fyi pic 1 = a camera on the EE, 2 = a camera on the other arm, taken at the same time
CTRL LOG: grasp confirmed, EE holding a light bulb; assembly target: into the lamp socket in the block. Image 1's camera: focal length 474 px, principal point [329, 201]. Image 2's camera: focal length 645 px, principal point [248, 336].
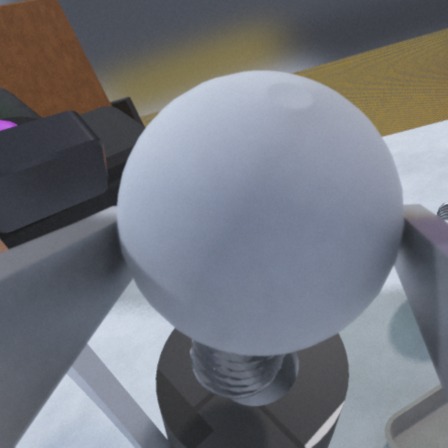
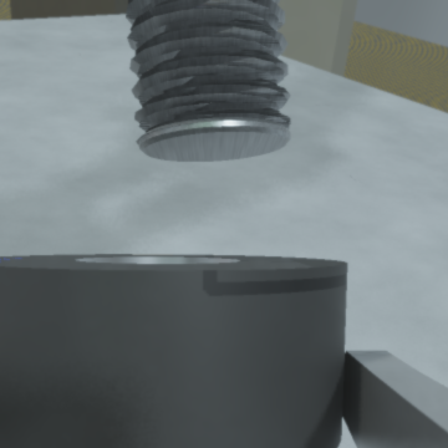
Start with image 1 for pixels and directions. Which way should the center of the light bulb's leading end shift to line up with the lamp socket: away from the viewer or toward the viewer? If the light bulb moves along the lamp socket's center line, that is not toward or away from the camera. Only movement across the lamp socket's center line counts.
away
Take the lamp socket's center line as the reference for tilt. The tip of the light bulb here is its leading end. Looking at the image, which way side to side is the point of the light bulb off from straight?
Left
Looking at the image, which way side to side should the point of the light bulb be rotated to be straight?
Right
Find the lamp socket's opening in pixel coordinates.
[257, 364]
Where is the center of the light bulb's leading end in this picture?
[236, 356]
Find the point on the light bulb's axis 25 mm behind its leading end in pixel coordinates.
[246, 306]
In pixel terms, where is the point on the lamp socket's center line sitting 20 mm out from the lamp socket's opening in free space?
[258, 331]
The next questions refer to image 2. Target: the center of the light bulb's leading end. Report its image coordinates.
[215, 148]
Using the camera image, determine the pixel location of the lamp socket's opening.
[159, 259]
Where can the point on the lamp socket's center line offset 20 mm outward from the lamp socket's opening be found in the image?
[157, 135]
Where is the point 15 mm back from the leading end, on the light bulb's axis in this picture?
[208, 54]
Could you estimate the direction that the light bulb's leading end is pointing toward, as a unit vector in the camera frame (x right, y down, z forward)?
[0.07, 0.99, 0.09]
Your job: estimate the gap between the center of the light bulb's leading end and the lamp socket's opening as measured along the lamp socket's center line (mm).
18.3
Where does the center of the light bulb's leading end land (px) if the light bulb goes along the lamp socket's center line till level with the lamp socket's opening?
[215, 260]
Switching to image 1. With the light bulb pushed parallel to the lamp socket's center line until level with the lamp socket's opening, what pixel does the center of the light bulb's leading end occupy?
[236, 386]
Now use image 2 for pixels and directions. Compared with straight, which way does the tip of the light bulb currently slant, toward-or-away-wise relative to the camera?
Toward the camera
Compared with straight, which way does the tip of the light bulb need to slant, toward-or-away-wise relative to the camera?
Away from the camera
